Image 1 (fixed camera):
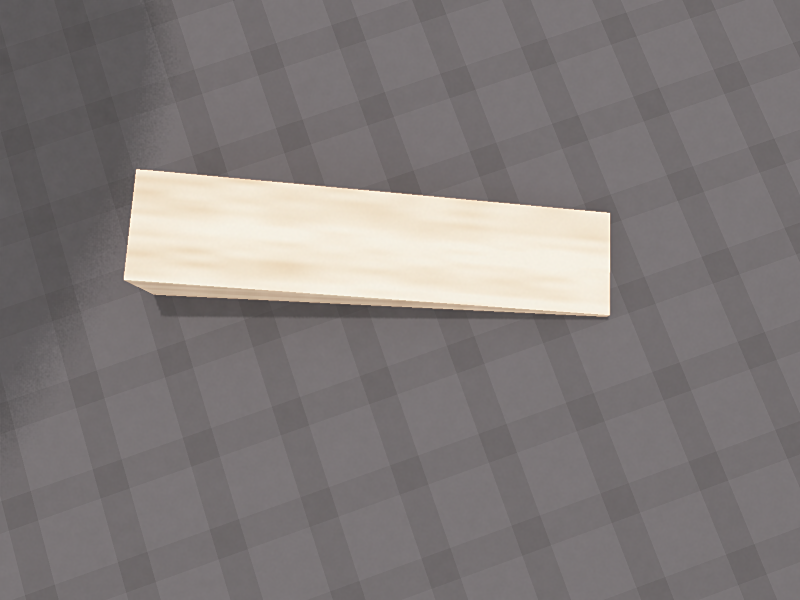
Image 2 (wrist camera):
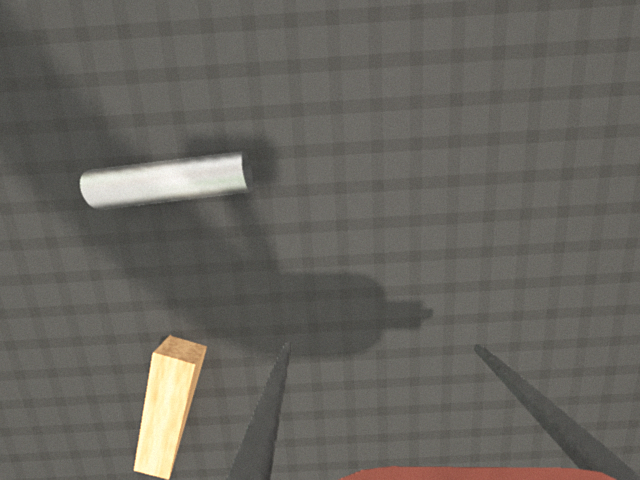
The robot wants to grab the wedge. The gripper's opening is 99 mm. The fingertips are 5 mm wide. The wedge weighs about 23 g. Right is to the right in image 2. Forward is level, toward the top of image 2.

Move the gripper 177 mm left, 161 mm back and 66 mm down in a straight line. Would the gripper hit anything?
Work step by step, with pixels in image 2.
Path of the gripper's tip: (383, 346) to (155, 471)
Height above the table: 44 mm to -21 mm
After 117 mm, a finger hits the wedge at (176, 416).
Answer: Yes
